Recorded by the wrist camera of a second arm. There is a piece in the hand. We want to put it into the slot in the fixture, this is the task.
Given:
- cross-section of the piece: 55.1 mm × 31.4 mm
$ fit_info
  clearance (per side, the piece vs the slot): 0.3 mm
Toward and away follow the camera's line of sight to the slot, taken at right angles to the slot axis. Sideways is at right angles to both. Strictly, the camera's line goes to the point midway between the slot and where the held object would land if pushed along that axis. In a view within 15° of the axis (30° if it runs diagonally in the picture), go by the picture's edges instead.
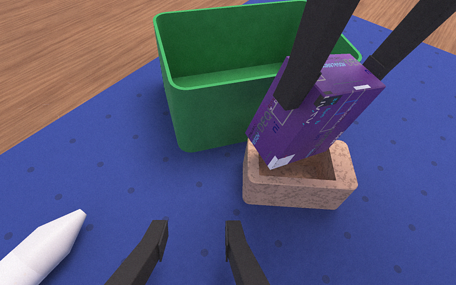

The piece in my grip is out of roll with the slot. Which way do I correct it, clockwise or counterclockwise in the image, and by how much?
Clockwise, by 31°.
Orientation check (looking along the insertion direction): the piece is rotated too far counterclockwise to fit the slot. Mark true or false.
True
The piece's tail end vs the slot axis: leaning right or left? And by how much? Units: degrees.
11° right
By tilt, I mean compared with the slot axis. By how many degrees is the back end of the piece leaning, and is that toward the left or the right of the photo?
11°, toward the right.
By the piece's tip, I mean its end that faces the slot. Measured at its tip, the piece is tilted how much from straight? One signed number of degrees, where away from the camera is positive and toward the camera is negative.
-11°
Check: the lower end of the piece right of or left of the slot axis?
left
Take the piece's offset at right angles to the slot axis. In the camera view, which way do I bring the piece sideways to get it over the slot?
To the right
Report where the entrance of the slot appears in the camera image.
(295, 159)
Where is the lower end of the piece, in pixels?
(286, 143)
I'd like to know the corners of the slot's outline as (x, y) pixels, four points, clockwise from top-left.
(258, 139), (328, 144), (336, 180), (259, 175)
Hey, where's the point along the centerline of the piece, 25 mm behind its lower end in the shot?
(304, 118)
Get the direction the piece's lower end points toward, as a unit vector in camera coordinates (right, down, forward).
[-0.31, 0.63, 0.71]
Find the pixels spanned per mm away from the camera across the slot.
1.1
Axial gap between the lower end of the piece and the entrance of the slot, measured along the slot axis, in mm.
16.6 mm
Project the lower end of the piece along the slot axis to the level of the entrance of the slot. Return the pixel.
(281, 156)
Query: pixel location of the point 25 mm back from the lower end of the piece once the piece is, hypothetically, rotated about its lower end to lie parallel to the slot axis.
(295, 119)
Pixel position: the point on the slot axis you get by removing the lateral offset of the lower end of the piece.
(301, 146)
